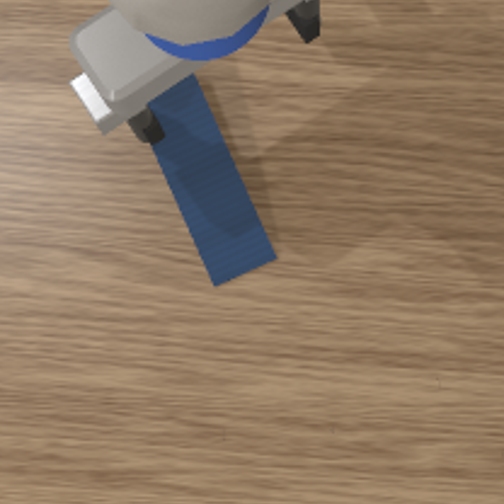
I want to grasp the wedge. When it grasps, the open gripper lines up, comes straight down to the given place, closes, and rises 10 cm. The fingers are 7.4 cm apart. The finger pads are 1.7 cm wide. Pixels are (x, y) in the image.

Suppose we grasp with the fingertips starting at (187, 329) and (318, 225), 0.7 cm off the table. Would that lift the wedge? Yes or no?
No
